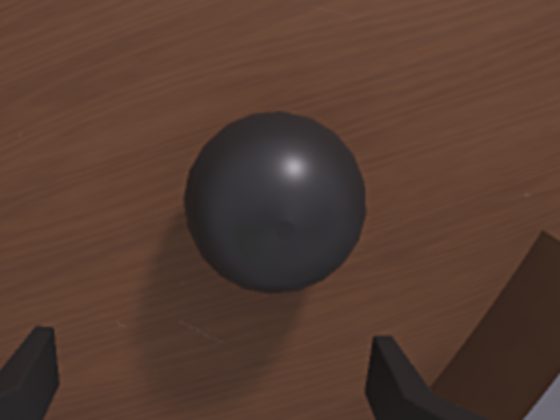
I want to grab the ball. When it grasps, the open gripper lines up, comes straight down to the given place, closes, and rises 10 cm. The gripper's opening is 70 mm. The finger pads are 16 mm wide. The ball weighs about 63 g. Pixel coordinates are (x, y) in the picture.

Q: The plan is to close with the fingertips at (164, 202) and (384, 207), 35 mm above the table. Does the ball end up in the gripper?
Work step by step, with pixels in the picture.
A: Way in: clear.
The fingers overlap it by 24 mm from their tips.
Width at the pads: 56 mm
Once gripped, the pads press on it about 10° from head-on.
Weight: about 63 g
Center of mass: (275, 202), 1 mm horizontally from the middle of where it's gripped
The pads can hold that.
Answer: Yes.
